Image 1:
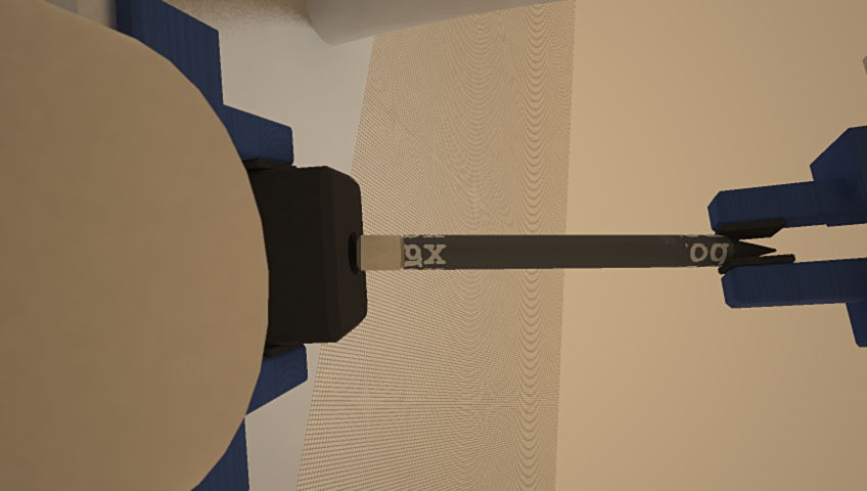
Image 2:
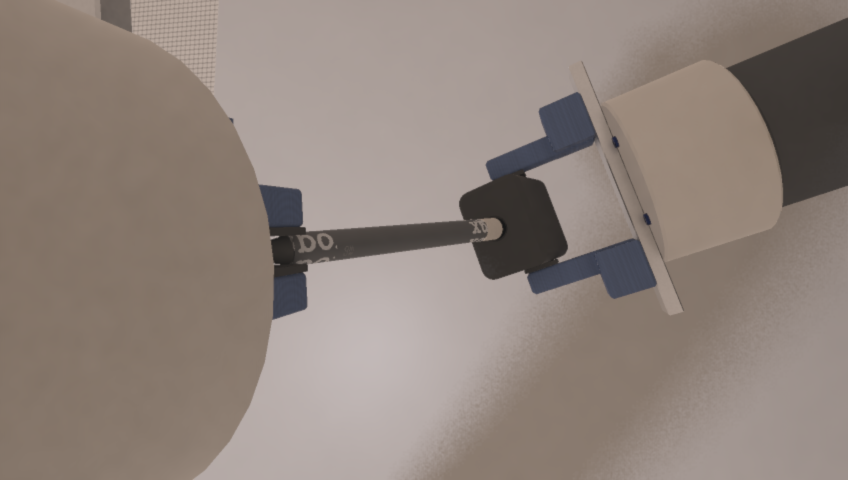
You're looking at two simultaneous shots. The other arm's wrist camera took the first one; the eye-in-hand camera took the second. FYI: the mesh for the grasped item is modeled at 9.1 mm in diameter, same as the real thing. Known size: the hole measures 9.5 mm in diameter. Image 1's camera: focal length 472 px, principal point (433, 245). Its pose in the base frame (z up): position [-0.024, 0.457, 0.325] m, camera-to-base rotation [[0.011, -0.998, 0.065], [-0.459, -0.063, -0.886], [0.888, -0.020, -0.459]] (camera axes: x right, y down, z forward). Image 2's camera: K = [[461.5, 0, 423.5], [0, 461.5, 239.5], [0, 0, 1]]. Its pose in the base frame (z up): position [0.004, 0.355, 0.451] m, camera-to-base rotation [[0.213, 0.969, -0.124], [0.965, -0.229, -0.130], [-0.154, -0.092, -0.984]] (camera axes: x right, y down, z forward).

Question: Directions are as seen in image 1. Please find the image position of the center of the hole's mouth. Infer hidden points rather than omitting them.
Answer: (354, 253)
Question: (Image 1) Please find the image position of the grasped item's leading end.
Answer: (357, 252)
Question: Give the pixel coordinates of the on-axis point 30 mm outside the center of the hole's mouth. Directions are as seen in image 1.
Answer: (471, 247)
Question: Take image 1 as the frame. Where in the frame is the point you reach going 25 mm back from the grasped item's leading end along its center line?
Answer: (454, 252)
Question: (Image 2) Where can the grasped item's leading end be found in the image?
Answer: (494, 228)
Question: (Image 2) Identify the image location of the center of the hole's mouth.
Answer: (494, 228)
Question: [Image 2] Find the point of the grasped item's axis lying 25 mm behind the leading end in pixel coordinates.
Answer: (458, 232)
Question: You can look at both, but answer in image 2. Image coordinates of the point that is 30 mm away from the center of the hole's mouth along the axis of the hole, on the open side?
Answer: (466, 231)
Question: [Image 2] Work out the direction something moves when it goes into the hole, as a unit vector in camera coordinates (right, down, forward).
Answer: [0.49, -0.05, 0.87]
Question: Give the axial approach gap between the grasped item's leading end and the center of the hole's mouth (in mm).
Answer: 1 mm
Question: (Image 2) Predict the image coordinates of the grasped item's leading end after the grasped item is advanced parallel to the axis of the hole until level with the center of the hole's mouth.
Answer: (495, 228)
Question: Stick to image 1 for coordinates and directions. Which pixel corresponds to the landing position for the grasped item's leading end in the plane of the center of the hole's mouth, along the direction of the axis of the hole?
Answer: (353, 253)
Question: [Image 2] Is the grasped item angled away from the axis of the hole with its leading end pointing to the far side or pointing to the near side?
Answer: Near side
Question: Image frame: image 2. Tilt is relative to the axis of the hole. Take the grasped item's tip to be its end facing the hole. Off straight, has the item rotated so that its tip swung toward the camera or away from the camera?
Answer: Toward the camera
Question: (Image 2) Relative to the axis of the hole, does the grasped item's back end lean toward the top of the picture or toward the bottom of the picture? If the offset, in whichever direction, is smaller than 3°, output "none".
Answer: none
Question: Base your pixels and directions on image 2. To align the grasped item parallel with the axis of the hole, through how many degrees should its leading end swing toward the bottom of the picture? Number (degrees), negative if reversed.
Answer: 0
